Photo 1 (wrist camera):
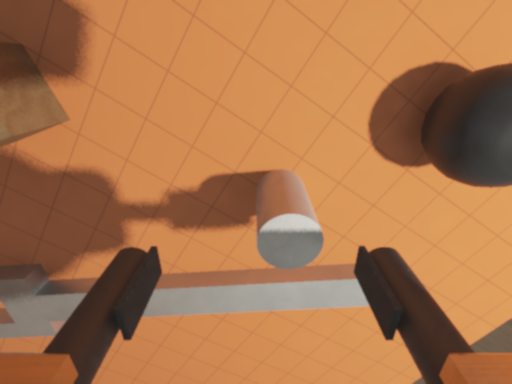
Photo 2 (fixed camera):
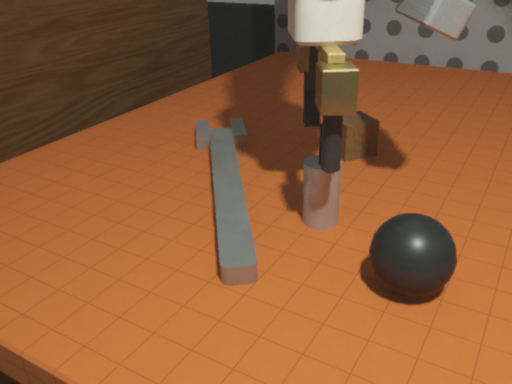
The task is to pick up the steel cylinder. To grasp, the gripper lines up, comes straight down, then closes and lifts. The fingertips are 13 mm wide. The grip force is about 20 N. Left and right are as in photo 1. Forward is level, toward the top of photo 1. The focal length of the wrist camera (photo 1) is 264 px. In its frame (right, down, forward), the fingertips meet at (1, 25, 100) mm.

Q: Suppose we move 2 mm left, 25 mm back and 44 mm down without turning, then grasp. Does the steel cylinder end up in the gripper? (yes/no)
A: no

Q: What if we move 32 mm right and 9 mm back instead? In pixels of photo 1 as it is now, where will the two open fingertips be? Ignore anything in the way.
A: (244, 277) and (432, 276)

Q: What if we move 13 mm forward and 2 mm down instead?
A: (156, 228) and (359, 228)
